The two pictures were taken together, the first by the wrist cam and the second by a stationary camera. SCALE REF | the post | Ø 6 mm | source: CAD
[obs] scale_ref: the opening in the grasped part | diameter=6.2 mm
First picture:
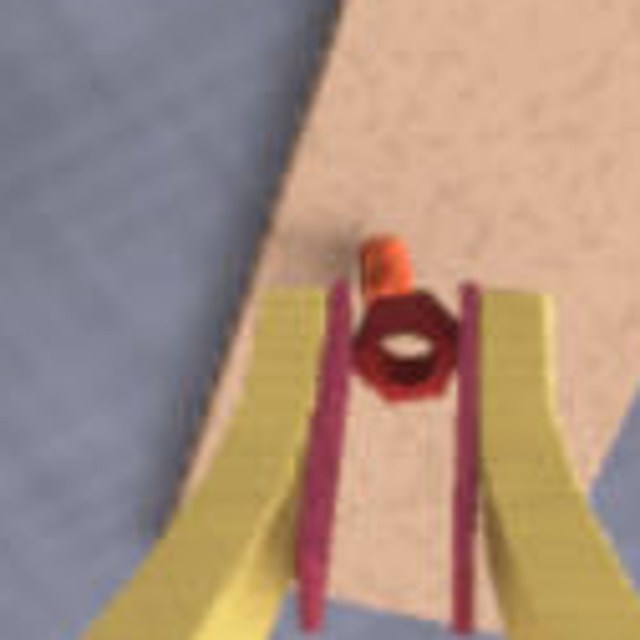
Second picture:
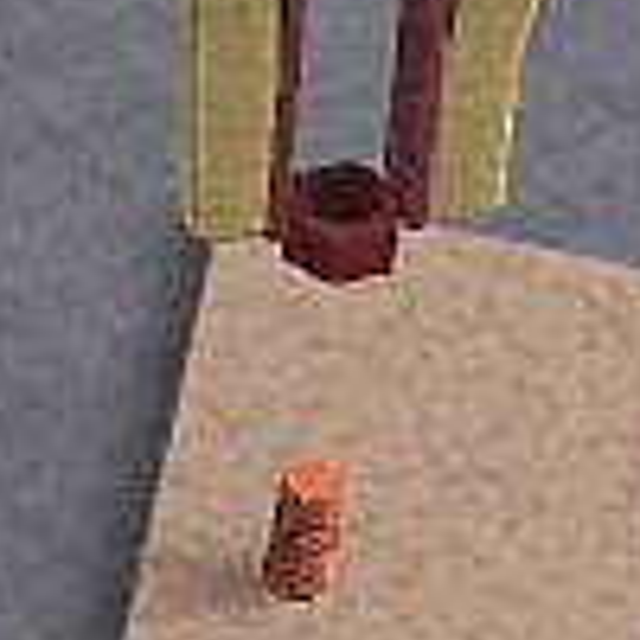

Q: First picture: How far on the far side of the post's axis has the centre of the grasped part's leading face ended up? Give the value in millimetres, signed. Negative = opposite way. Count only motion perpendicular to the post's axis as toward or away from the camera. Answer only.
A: -9
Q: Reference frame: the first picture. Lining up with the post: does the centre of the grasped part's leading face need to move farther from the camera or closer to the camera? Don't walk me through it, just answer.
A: Farther
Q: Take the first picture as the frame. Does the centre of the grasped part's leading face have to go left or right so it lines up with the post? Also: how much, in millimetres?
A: Left, 2 mm
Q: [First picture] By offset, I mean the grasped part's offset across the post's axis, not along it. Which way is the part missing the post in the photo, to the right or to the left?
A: It's missing it to the right.
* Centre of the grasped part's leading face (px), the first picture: (408, 330)
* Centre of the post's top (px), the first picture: (389, 309)
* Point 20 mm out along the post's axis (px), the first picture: (402, 417)
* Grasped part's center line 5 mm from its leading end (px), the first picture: (405, 361)
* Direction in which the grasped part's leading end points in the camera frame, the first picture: [0.08, -0.52, 0.85]
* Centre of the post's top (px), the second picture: (316, 479)
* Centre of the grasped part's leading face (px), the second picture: (340, 247)
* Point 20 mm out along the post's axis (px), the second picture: (358, 293)
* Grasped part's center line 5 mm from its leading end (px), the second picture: (344, 202)
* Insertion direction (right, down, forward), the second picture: [-0.12, 0.72, 0.68]
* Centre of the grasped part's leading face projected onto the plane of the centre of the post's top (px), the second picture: (303, 414)
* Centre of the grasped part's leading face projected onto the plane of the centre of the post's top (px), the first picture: (396, 238)
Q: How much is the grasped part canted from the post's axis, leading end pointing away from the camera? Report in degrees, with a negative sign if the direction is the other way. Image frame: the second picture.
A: 5
